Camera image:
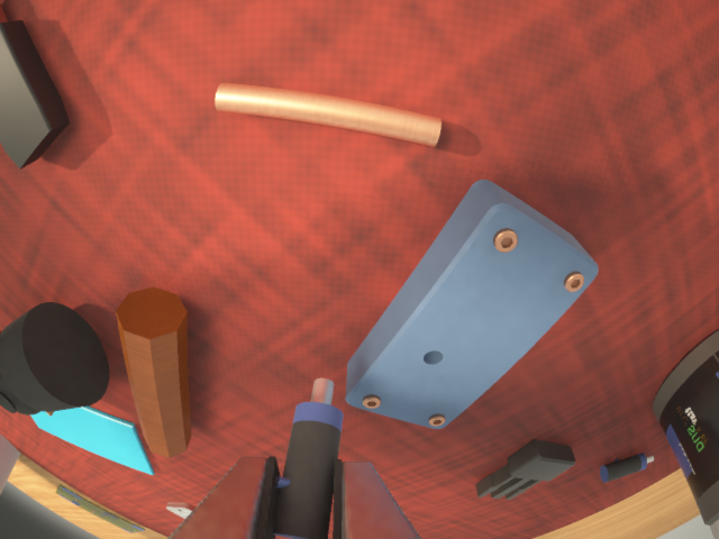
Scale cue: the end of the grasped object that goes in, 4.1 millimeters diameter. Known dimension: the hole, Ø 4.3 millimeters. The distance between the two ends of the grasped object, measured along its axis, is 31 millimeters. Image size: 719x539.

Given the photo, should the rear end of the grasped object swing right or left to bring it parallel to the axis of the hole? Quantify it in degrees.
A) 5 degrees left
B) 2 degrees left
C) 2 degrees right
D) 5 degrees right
D
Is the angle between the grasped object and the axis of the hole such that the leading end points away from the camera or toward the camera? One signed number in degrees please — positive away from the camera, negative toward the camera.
-11
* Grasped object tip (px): [324, 382]
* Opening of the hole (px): [433, 357]
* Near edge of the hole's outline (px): [433, 350]
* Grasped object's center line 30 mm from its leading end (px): [300, 530]
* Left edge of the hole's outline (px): [423, 358]
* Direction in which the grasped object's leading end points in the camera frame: [0.09, -0.70, 0.71]
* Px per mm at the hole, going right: 4.6
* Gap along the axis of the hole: 6.6 mm
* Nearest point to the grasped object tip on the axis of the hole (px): [437, 381]
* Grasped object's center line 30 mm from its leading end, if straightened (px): [309, 525]
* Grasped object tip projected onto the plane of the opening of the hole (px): [326, 359]
